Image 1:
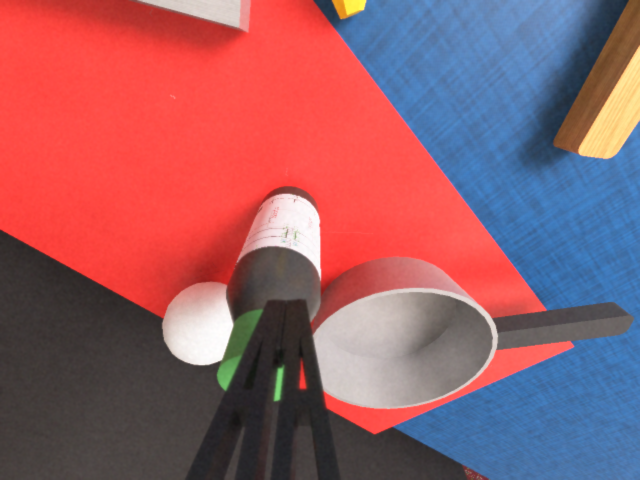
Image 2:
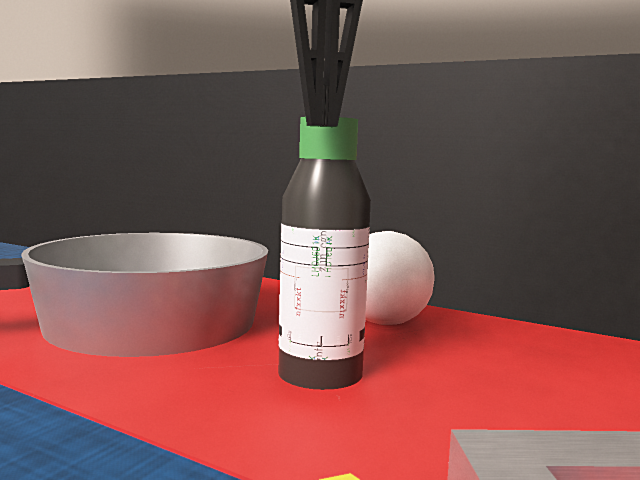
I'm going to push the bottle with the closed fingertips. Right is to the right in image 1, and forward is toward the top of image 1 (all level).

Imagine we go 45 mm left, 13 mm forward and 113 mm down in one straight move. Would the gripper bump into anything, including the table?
No.
